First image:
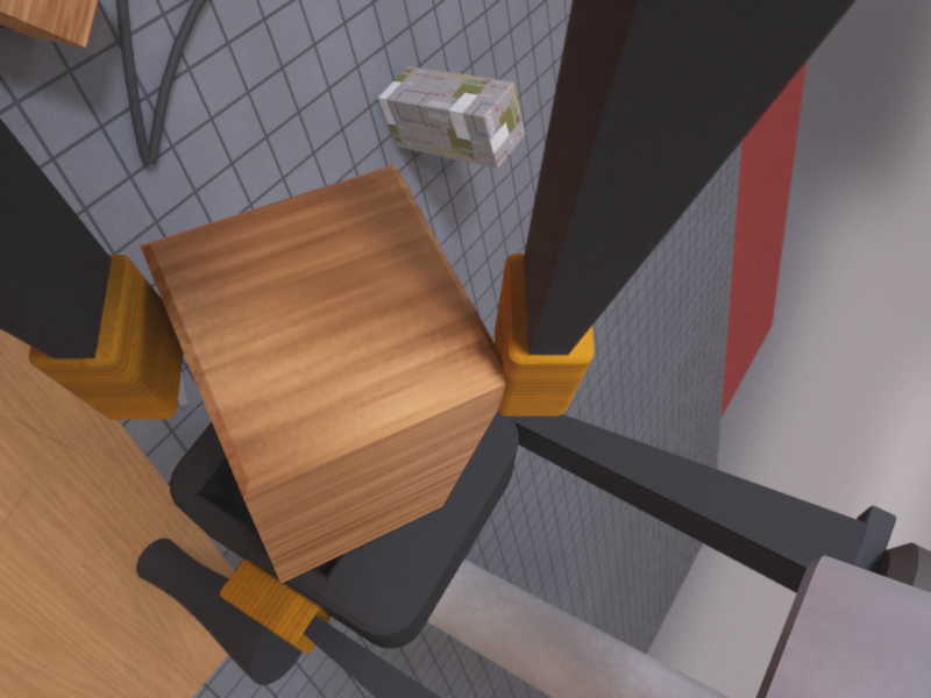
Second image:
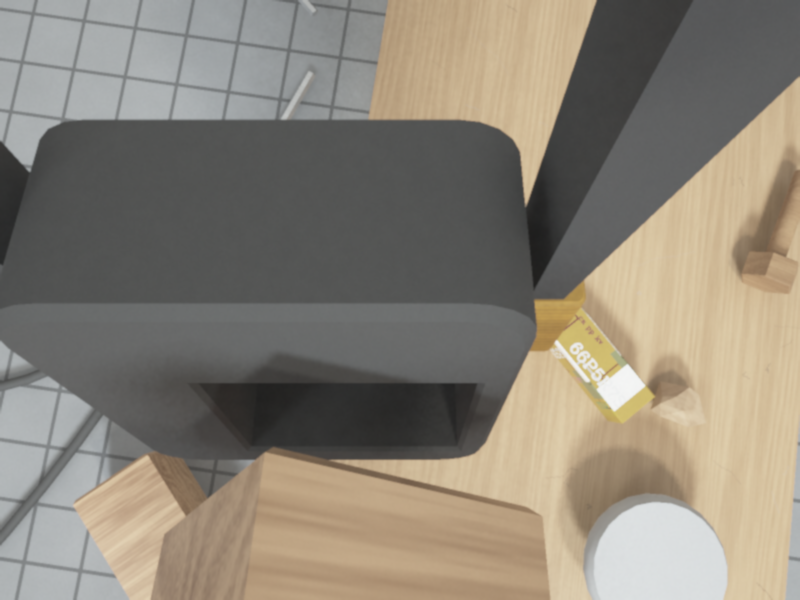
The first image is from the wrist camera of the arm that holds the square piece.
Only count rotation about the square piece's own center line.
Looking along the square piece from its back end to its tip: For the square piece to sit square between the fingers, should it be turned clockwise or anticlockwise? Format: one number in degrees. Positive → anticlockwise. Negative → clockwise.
-26.2
